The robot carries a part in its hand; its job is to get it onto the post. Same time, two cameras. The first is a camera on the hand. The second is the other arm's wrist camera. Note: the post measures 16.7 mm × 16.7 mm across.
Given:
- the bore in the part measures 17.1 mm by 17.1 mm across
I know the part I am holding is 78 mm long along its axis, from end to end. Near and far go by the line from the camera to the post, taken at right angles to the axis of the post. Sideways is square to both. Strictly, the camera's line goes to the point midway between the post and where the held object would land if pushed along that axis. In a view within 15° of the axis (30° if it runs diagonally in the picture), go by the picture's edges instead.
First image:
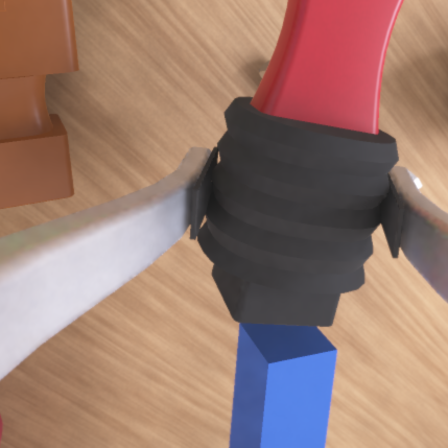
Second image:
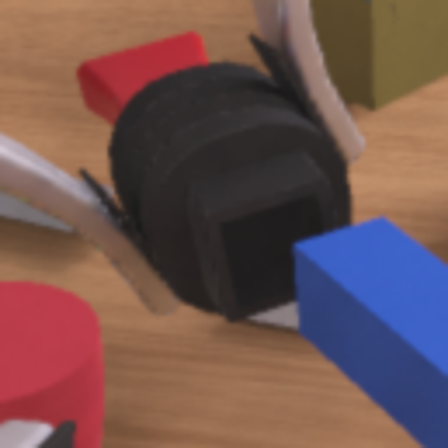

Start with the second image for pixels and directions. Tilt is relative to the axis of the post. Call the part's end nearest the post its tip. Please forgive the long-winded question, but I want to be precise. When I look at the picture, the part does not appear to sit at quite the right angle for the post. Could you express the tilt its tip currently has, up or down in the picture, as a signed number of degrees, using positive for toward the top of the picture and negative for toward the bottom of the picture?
-7°

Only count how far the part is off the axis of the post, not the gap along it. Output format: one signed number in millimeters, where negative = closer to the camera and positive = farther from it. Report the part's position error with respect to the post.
-4

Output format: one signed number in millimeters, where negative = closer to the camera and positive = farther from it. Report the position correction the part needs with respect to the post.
4

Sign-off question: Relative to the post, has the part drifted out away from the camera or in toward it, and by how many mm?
In toward the camera, 4 mm

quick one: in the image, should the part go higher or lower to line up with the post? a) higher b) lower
a

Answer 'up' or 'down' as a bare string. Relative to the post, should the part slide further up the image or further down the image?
up

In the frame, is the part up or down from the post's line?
It's down from the line in the frame.

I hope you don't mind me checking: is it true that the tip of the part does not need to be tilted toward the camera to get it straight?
Yes

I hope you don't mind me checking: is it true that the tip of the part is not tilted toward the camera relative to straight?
No

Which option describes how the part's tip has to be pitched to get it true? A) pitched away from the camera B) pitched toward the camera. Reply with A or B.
A
